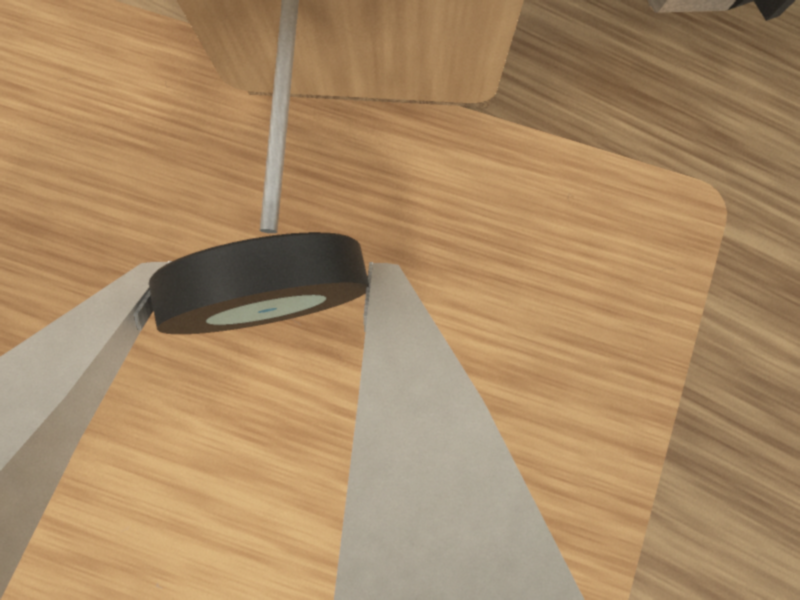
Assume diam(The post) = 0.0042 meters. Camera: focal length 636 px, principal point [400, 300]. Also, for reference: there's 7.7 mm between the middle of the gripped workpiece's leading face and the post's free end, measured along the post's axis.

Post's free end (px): [268, 231]
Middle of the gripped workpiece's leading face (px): [258, 263]
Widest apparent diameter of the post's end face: 18 px
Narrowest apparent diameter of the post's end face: 4 px
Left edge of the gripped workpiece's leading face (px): [149, 282]
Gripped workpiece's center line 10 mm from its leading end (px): [266, 304]
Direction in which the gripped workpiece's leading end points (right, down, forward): [-0.22, -0.97, 0.12]
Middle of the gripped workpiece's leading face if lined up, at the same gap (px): [265, 262]
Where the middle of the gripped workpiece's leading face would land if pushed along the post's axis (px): [261, 232]
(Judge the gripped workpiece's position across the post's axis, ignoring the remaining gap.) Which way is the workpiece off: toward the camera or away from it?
Away from the camera, 2.2 mm.
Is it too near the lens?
No
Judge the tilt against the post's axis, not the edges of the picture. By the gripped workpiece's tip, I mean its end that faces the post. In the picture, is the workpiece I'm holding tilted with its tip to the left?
Yes
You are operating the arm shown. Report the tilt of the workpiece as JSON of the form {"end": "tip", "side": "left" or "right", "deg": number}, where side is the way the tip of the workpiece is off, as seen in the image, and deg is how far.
{"end": "tip", "side": "left", "deg": 16}
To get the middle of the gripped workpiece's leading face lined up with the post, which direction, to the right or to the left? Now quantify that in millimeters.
1.7 mm right
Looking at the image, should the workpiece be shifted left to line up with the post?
No
